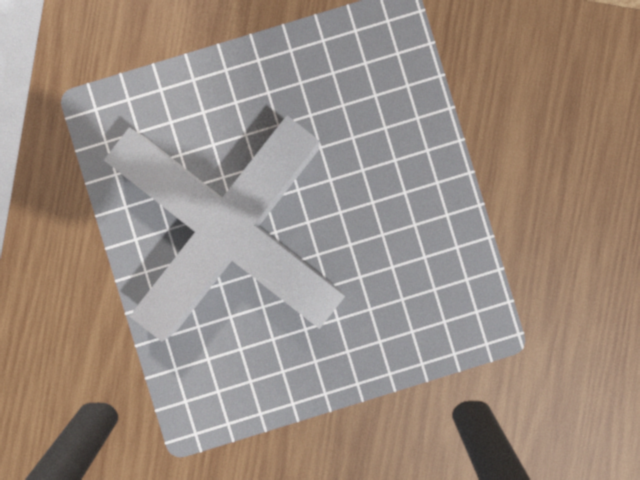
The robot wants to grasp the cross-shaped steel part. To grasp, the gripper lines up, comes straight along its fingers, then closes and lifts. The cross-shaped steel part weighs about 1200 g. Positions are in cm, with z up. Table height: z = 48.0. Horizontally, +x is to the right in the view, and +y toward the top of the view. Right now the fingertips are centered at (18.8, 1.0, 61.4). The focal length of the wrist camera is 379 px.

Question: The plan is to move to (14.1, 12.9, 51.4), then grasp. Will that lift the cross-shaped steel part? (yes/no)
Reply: no

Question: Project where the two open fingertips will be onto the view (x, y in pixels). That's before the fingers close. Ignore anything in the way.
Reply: (129, 125) and (308, 125)

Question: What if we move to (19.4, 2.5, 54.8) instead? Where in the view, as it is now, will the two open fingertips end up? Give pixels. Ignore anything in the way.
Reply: (203, 317) and (415, 316)
